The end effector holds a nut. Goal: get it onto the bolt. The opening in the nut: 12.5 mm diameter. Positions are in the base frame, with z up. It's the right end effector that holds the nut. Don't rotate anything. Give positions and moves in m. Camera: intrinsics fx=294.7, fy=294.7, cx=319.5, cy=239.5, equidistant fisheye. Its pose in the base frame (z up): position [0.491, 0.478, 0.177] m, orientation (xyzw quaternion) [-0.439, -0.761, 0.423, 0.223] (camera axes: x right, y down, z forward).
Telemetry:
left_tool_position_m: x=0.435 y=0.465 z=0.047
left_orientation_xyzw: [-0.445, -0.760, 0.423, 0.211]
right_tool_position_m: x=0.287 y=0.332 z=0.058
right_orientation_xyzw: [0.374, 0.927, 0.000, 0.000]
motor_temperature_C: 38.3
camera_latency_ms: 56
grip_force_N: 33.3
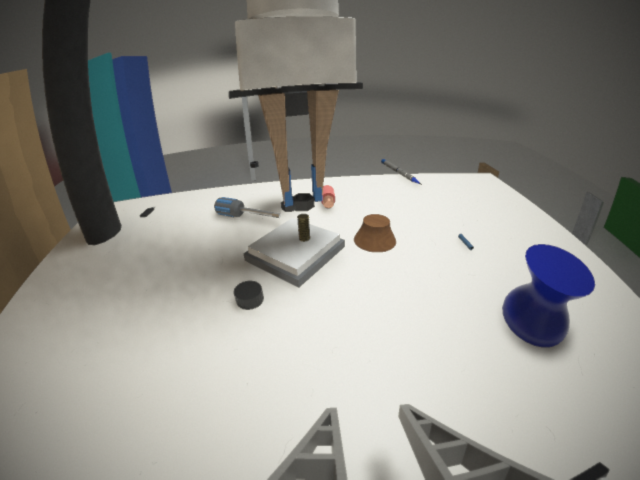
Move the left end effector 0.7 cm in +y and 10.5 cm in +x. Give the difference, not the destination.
x=0.105 y=0.007 z=0.000

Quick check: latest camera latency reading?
56 ms
